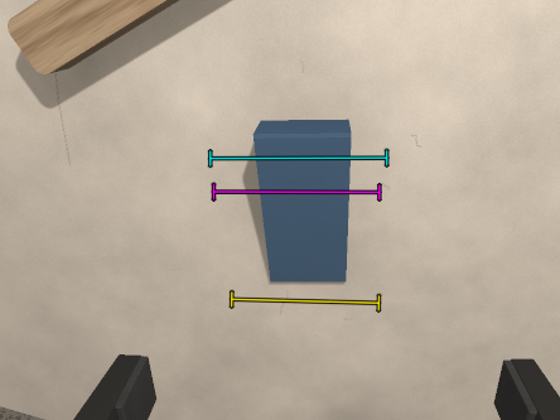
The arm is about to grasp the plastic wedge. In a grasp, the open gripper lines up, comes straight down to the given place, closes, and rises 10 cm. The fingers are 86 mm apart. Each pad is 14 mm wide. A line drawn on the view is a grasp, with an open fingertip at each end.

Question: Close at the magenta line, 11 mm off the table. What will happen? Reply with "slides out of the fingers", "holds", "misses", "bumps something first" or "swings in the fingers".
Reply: holds
